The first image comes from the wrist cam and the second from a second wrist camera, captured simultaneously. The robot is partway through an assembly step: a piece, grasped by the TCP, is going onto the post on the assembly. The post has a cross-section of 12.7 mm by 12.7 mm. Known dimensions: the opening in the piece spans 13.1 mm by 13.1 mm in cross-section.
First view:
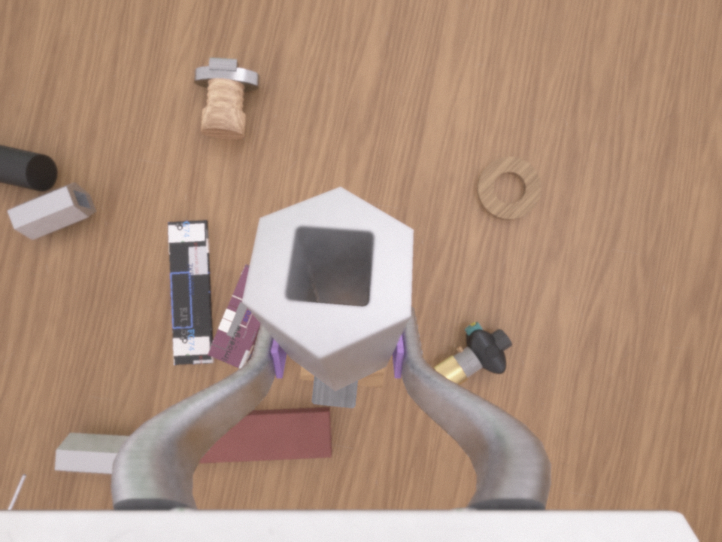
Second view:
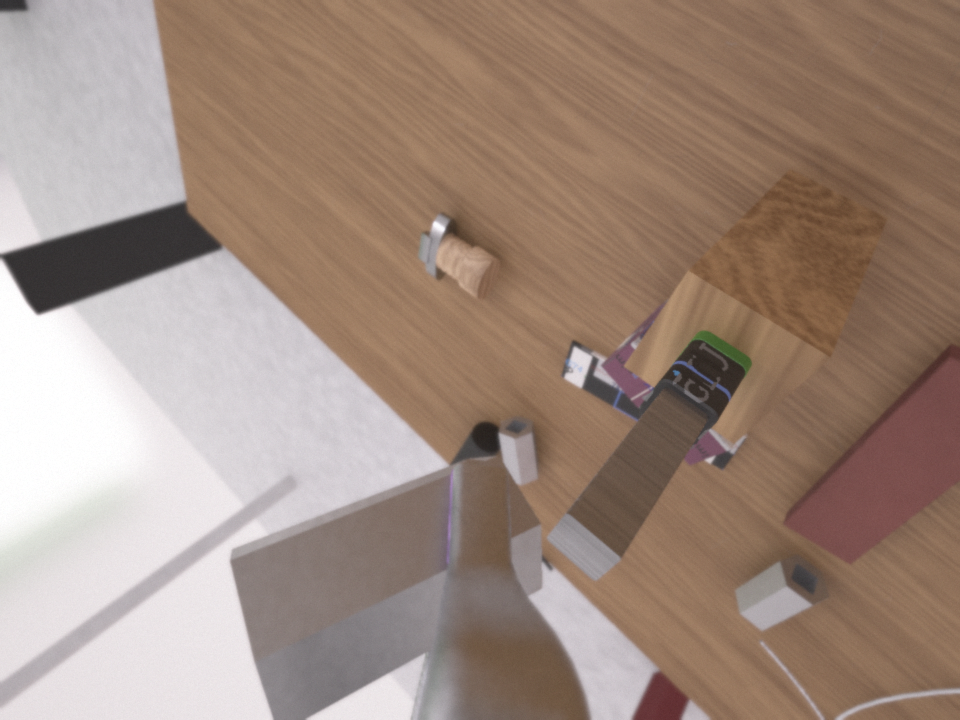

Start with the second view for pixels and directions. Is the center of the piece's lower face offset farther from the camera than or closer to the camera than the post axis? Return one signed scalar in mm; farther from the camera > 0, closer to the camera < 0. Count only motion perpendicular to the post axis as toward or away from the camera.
-0.3
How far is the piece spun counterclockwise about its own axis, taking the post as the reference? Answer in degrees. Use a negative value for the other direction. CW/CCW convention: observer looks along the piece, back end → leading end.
1
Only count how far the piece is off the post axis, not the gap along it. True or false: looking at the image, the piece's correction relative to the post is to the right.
True
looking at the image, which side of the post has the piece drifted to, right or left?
left
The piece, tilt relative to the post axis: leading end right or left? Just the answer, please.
right
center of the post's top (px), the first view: (335, 384)
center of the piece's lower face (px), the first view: (341, 335)
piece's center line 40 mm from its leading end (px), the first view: (333, 281)
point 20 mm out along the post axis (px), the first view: (330, 406)
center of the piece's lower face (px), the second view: (503, 518)
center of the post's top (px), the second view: (581, 548)
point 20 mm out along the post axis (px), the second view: (524, 628)
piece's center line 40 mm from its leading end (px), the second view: (299, 611)
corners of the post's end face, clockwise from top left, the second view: (567, 512), (622, 558), (595, 581), (545, 538)
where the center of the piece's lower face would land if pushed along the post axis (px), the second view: (523, 496)
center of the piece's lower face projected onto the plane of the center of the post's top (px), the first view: (342, 332)
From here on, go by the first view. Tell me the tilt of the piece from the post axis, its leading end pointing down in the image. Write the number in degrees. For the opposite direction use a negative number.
21
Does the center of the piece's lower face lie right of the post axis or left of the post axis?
right
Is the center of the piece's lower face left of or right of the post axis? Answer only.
right
